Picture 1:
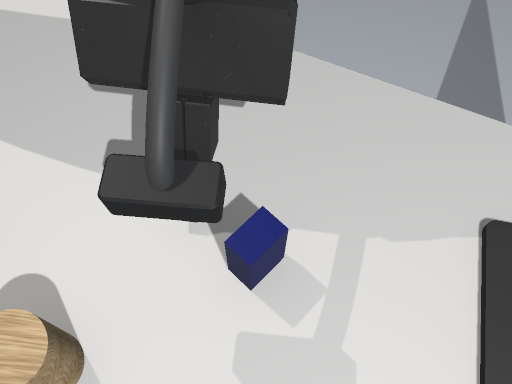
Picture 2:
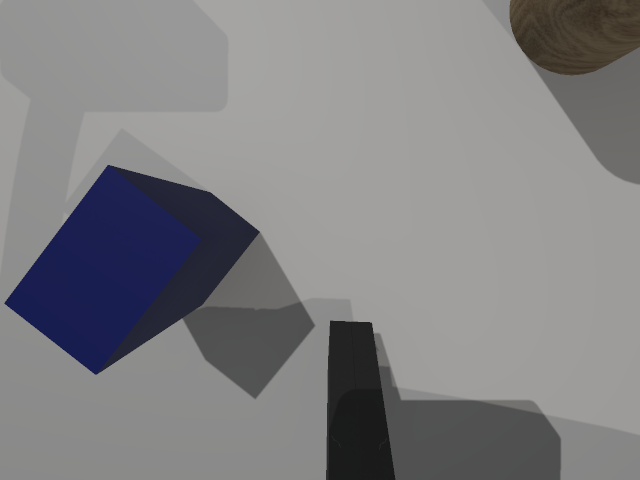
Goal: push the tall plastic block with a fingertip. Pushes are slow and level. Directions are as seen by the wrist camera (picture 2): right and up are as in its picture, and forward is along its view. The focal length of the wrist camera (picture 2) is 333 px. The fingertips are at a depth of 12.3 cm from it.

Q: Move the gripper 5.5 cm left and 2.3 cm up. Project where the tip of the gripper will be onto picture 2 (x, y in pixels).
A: [201, 280]

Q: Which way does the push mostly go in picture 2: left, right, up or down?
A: left

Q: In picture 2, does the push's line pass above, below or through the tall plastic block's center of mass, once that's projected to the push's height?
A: Below it

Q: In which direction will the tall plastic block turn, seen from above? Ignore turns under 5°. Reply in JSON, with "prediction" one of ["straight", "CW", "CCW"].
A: {"prediction": "CW"}
